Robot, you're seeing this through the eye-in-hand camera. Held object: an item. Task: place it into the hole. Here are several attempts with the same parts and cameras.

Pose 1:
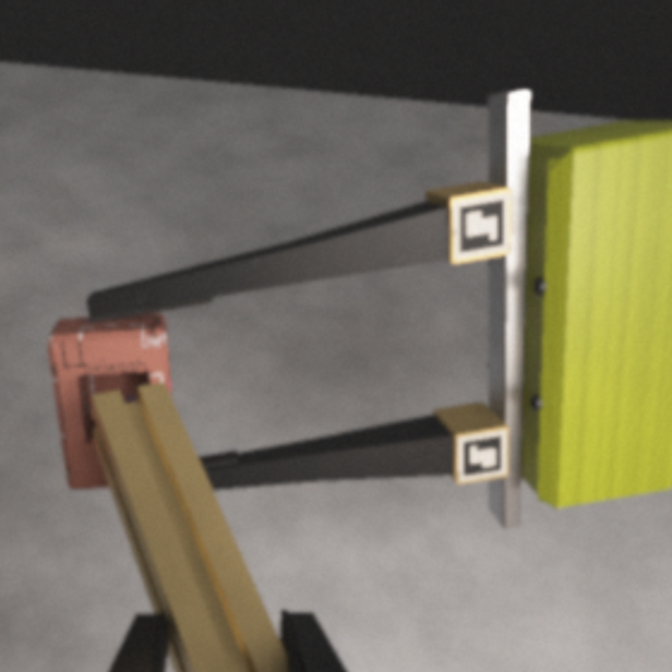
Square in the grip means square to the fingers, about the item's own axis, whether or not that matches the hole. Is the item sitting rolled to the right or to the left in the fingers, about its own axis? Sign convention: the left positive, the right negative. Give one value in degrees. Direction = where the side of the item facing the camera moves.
-6
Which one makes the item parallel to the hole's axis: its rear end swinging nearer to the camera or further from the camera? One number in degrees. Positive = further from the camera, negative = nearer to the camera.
-25
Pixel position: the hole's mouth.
(117, 407)

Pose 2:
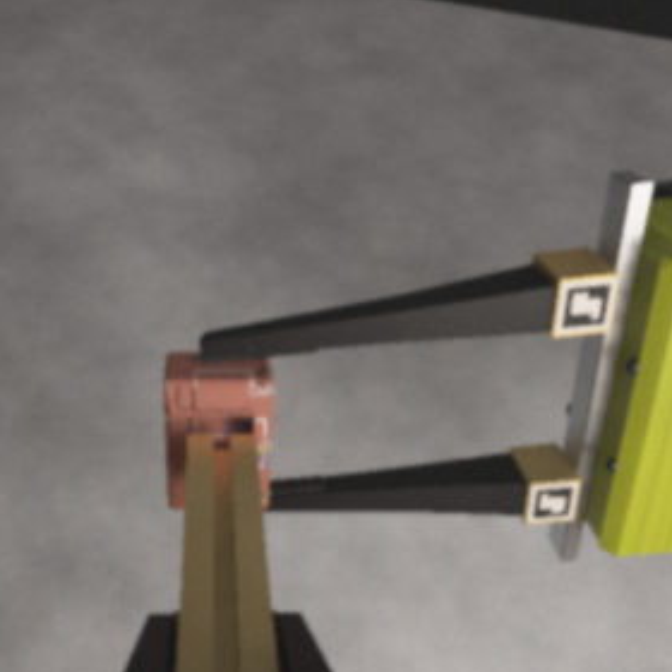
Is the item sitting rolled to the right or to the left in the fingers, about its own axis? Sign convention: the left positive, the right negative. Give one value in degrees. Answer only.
0
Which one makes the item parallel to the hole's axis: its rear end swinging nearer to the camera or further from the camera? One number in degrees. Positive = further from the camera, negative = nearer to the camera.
0
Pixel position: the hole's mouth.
(221, 445)

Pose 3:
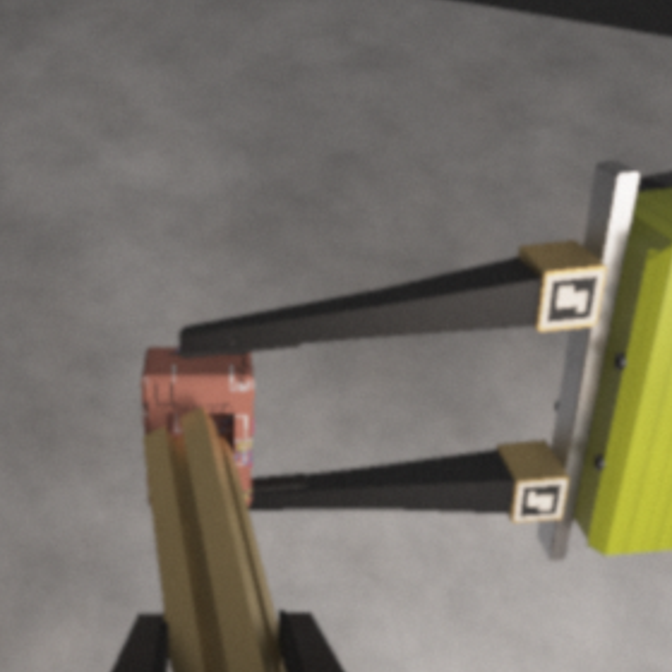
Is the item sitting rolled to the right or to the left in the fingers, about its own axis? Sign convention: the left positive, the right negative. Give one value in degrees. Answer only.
27
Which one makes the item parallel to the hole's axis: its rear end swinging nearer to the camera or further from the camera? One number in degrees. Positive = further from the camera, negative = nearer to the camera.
-6
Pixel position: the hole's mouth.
(201, 441)

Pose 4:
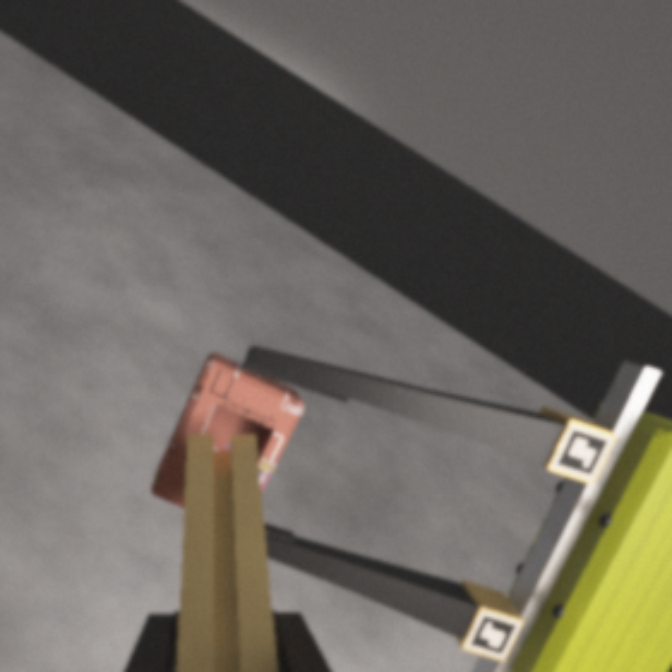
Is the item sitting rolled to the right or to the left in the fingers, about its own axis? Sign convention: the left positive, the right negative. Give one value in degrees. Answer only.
0
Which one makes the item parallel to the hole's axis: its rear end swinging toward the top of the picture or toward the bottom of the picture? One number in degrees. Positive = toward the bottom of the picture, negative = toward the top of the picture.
-17
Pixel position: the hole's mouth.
(231, 445)

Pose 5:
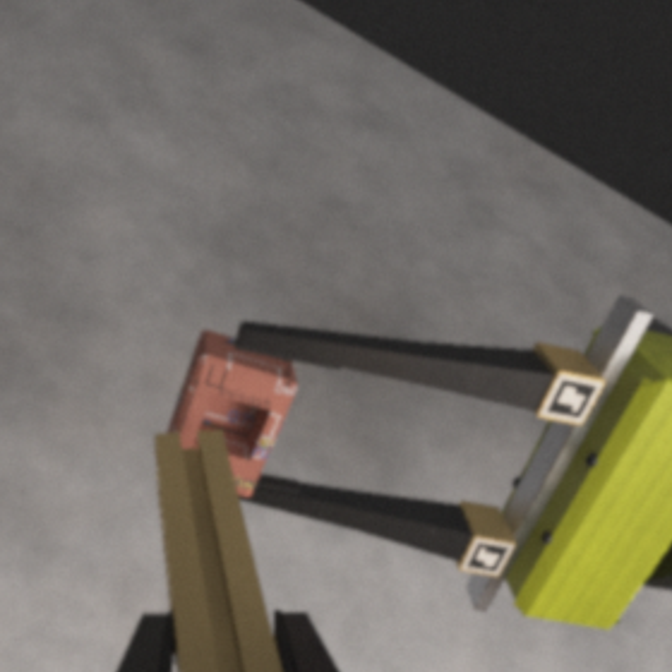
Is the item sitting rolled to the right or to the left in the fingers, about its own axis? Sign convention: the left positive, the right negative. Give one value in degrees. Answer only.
0
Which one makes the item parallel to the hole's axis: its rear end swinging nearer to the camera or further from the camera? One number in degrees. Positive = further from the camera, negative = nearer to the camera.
-1
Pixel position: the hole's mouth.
(232, 427)

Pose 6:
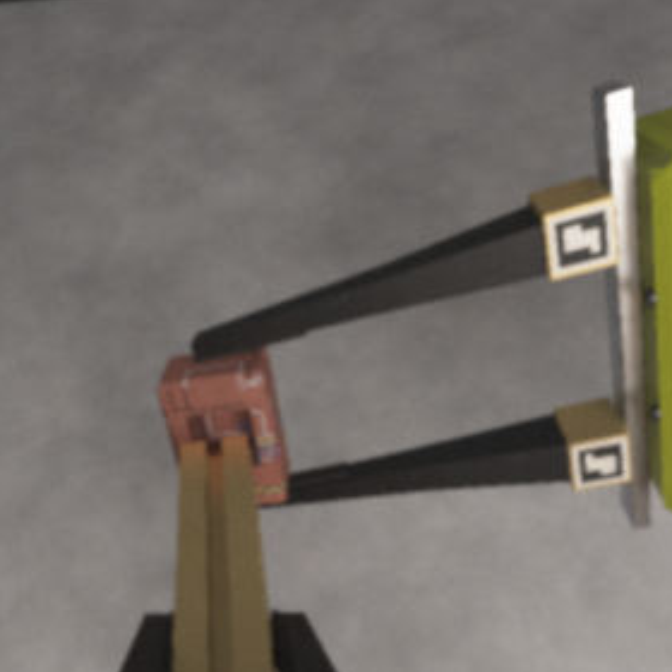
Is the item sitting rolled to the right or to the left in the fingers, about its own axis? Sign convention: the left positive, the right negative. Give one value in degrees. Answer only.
10
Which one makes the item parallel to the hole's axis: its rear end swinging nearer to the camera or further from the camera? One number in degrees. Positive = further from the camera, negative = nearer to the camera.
3
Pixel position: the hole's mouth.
(224, 441)
